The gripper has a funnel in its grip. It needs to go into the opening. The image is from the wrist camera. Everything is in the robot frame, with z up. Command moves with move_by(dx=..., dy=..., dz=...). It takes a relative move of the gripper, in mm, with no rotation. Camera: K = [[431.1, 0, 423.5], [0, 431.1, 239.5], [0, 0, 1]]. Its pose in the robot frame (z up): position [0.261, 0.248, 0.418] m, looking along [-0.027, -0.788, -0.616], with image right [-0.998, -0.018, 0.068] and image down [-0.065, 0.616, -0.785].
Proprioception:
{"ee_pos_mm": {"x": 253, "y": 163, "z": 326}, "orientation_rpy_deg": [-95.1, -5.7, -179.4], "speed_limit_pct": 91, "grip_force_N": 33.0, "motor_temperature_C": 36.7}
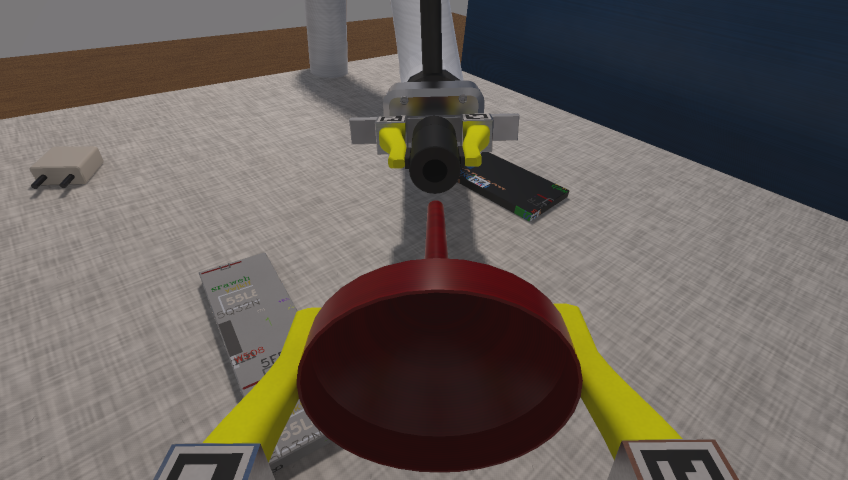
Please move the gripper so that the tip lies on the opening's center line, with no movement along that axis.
move_by(dx=0, dy=0, dz=4)
